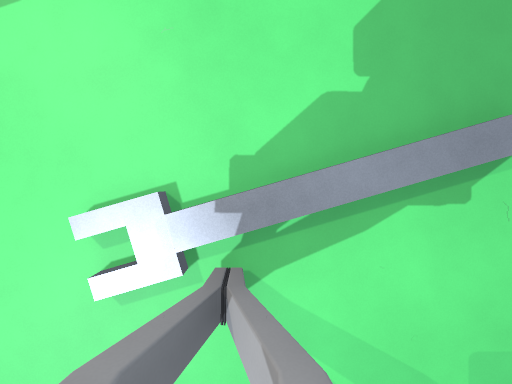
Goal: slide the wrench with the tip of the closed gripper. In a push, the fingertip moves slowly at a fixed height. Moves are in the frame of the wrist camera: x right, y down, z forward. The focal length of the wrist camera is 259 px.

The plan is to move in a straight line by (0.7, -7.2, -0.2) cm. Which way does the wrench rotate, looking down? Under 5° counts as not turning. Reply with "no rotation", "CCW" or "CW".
CW
